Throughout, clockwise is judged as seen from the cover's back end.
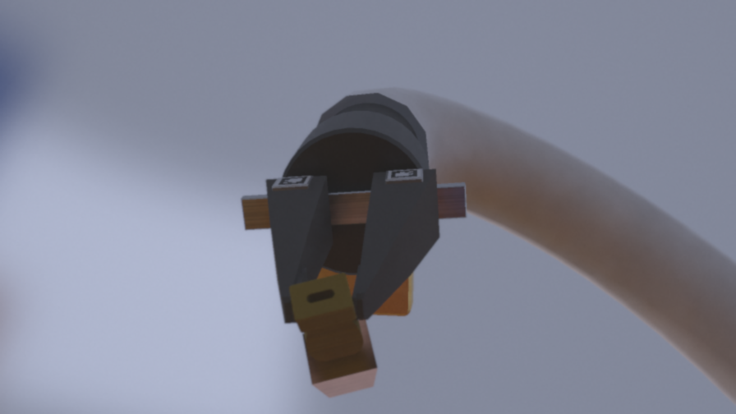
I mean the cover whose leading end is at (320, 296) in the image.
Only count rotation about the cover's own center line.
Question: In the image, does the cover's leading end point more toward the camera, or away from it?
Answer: toward
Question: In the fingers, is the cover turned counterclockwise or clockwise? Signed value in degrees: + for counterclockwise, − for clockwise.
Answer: -13
